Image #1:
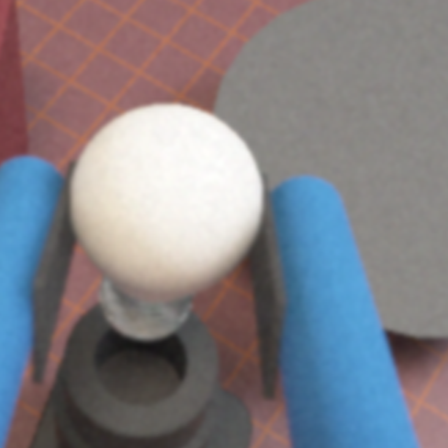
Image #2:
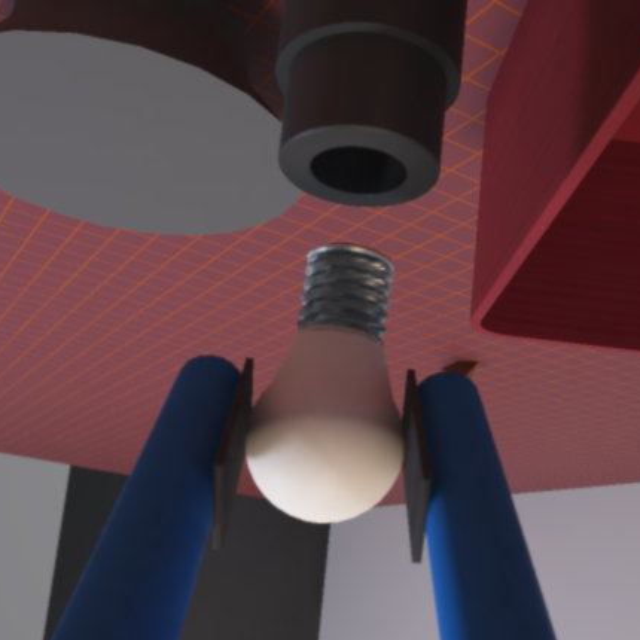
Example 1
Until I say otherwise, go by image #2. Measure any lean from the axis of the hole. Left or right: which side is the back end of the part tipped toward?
Left
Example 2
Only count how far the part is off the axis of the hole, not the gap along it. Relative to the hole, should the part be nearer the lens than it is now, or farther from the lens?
Nearer
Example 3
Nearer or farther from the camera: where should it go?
nearer
